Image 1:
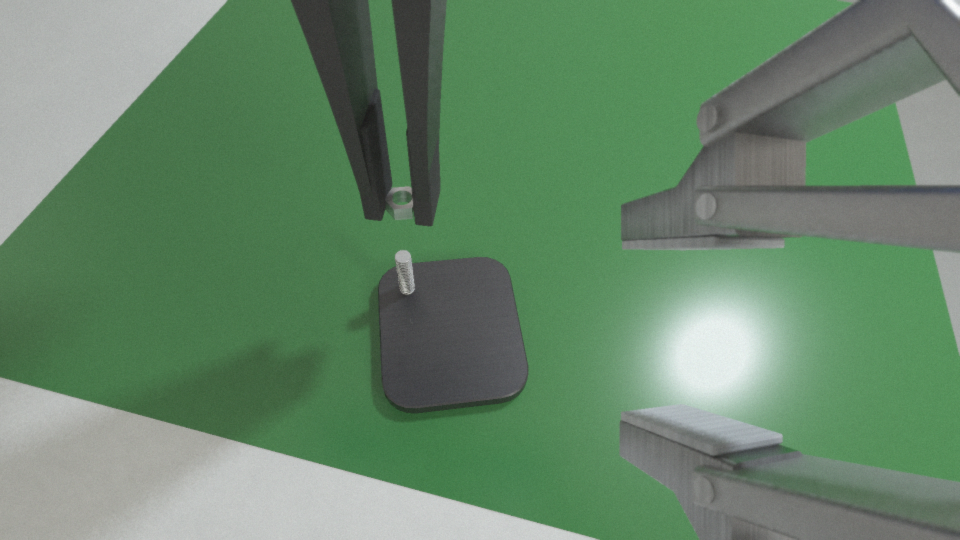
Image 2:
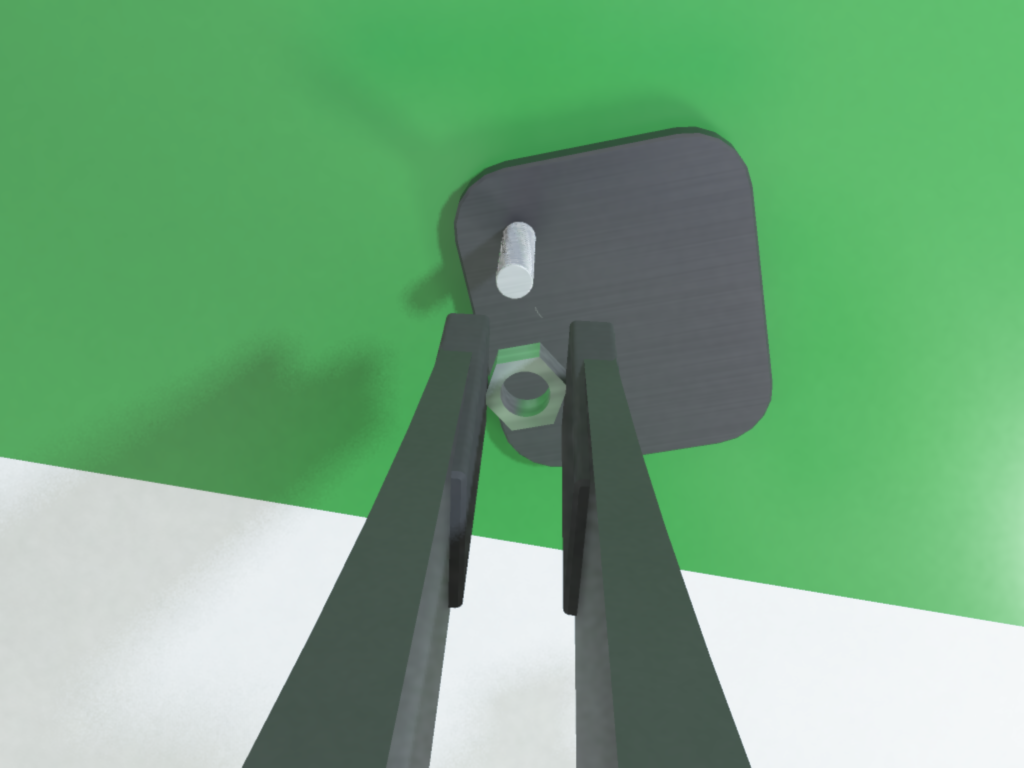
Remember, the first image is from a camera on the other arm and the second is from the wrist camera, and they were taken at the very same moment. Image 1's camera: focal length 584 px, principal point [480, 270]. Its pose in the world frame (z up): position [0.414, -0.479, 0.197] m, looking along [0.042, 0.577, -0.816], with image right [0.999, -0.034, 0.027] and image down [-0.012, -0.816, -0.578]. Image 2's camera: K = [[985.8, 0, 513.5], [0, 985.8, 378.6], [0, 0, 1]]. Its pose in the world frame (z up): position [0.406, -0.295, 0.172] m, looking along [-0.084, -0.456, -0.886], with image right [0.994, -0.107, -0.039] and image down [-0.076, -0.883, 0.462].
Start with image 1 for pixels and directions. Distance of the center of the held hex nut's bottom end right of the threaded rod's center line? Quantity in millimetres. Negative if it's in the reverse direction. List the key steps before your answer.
Leading end at [403, 209], threaded rod at [402, 256]
Gap along the axis ≈ 28.5 mm
Pushed straight on, it lands at [409, 261]
Its miss has a component of 6.0 px right
Scale that way ≈ 2.8 px/mm
Offset = 6.0 / 2.8 = 2.1 mm
Final answer: 2.1
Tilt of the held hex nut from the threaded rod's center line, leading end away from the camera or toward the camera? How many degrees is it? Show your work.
If it were straight, the held hex nut would be seen about 42° from end-on
It's seen about 45° from end-on
Its rear end leans 45 - 42 = 3° away from the camera, so its leading end points toward the camera
Final answer: toward, 3°
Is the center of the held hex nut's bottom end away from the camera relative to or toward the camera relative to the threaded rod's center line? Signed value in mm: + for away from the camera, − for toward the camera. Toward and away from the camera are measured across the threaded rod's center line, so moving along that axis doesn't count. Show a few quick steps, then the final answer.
Image 1: leading end at [403, 209], threaded rod at [402, 256]
Image 2: leading end at [526, 378], threaded rod at [514, 282]
Let g be the gap along the axis, d the offset away from image 1's camera, and s the offset to the right in image 1
s ≈ 2.1 mm
In image 1 it looks 14.9 mm out along the axis: 0.6 g + 0.8 d - 0.01 s = 14.9
In image 2 it looks 12.5 mm out along the axis: 0.38 g - 0.87 d - 0.31 s = 12.5
Solving: g = 28.5 mm, d = -2.7 mm
Final answer: -2.7
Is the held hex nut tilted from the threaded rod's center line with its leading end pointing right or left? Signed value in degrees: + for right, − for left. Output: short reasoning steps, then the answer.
Leading end at [403, 209]
10 mm back along its center line: [400, 186]
If it were straight, that would be at [400, 187]
The difference has a component of 0.3 px right
At about 3.3 px/mm, that's 0.3 / 3.3 = 0.1 mm
Its rear end leans asin(0.1 / 10) = 1° that way, so its leading end points left
Final answer: -1
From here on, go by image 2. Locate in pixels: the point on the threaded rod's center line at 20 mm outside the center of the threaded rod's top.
[508, 335]
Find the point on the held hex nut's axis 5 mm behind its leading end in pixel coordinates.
[525, 394]
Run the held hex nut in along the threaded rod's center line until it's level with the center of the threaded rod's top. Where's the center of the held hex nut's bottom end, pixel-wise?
[531, 295]
